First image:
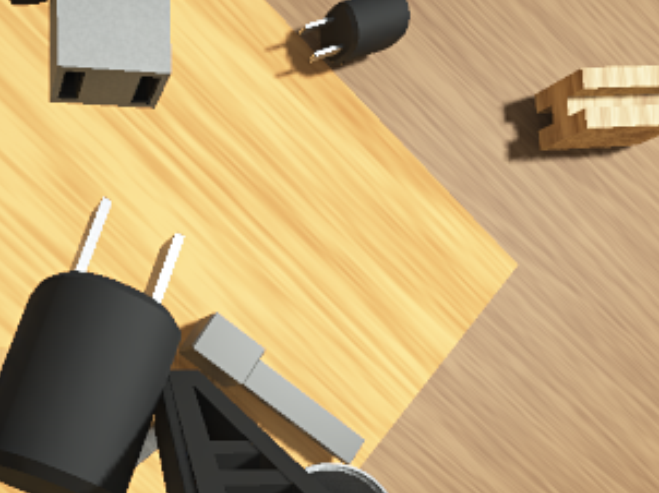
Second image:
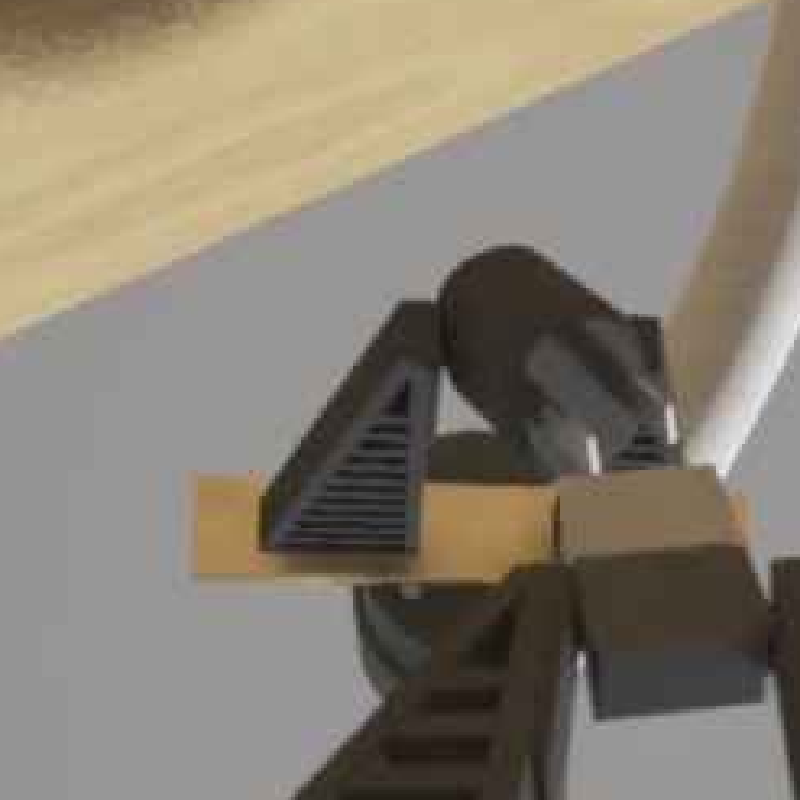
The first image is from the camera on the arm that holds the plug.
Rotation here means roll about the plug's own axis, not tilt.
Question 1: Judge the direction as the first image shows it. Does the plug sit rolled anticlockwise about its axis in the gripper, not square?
No
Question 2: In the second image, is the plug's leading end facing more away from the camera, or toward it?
Toward
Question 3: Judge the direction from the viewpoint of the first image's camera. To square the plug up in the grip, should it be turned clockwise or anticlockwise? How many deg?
16 degrees anticlockwise
